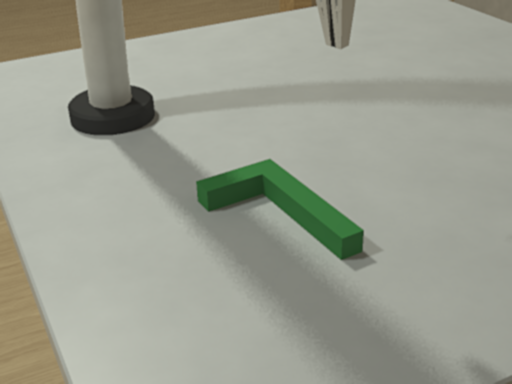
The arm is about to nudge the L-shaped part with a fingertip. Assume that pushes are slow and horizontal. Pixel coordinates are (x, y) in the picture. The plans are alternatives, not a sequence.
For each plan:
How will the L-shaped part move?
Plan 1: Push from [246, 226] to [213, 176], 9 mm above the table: It slides, and turns clockwise by about 25° (seen from above).
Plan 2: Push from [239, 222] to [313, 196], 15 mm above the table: It slides, and turns counterclockwise by about 20° (seen from above).
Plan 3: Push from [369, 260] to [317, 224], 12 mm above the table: It slides along with almost no turn.
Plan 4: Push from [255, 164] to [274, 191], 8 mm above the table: It slides along with almost no turn.
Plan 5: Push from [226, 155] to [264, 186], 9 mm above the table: It slides along with almost no turn.
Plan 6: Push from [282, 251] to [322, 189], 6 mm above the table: It slides, and turns counterclockwise by about 40° (seen from above).
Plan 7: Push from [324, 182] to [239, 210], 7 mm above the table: It slides, and turns counterclockwise by about 25° (seen from above).
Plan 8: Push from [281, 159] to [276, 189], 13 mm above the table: It slides, and turns counterclockwise by about 15° (seen from above).
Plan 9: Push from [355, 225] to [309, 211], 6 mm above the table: It slides, and turns clockwise by about 10° (seen from above).
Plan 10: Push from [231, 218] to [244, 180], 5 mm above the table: It slides, and turns clockwise by about 25° (seen from above).
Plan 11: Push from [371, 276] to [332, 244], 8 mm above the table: It slides along with almost no turn.
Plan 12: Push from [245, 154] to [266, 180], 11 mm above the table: It slides along with almost no turn.
